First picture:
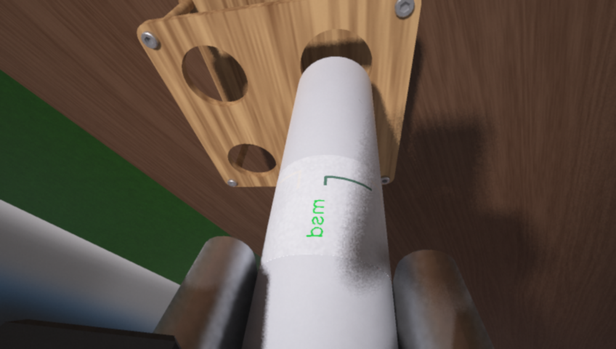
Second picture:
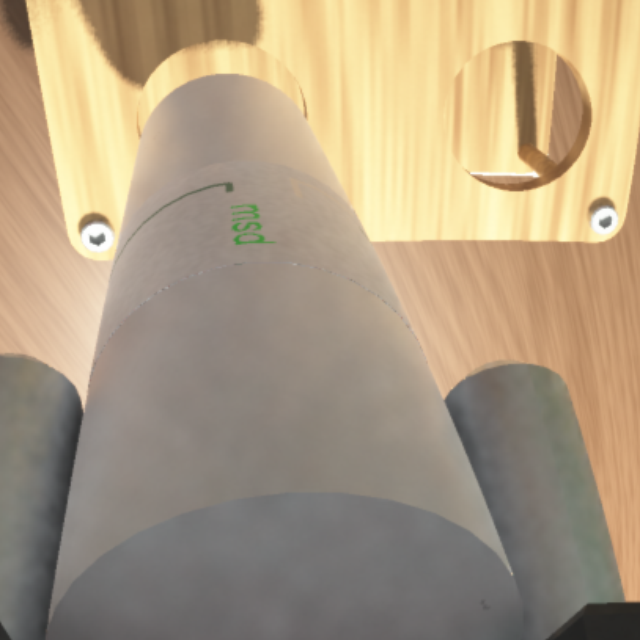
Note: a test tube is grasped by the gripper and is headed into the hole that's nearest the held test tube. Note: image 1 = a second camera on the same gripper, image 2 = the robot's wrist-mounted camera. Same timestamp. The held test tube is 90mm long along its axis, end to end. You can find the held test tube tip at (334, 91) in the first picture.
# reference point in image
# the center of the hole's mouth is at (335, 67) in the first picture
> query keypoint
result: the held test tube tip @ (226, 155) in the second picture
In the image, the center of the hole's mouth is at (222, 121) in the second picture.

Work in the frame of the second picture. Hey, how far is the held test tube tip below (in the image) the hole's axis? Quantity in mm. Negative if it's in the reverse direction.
+0.7
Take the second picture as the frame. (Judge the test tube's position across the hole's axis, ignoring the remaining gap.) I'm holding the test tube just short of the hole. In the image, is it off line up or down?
down
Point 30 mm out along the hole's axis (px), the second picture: (230, 173)
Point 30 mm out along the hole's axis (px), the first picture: (332, 112)
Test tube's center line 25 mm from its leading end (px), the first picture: (331, 137)
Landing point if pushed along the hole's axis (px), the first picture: (335, 65)
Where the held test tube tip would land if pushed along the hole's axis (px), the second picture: (222, 125)
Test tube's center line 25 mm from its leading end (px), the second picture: (235, 213)
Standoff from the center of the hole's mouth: 18.5 mm
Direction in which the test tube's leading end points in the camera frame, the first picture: [0.10, -0.77, 0.63]
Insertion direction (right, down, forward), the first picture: [0.10, -0.77, 0.63]
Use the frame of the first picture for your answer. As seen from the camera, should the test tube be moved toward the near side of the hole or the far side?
far
